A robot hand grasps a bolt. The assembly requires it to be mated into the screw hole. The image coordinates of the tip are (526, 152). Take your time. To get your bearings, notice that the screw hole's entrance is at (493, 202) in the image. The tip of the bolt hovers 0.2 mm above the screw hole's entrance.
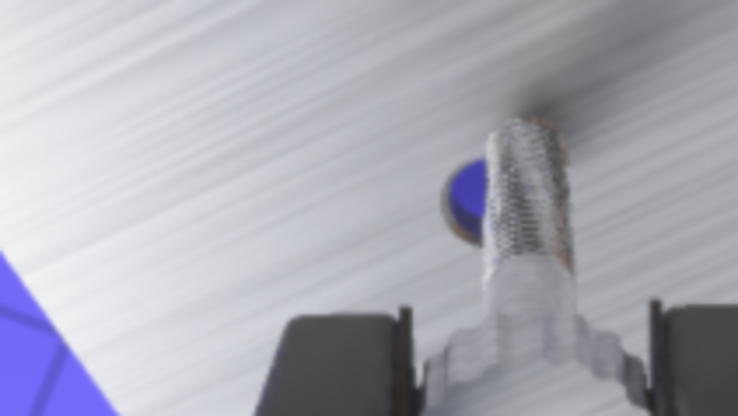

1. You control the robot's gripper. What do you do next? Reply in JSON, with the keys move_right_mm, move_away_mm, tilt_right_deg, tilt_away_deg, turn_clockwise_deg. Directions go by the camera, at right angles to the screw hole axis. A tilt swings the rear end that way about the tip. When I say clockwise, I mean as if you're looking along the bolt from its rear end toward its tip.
{"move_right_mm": -2.0, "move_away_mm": 3.5, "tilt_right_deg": 0, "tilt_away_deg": 0, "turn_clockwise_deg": 0}
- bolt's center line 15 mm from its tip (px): (529, 278)
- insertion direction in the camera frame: [-0.01, -0.50, 0.87]
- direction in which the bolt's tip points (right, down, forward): [-0.01, -0.50, 0.87]
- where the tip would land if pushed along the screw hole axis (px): (526, 151)
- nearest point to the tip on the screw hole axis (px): (493, 204)
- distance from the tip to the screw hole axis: 4 mm
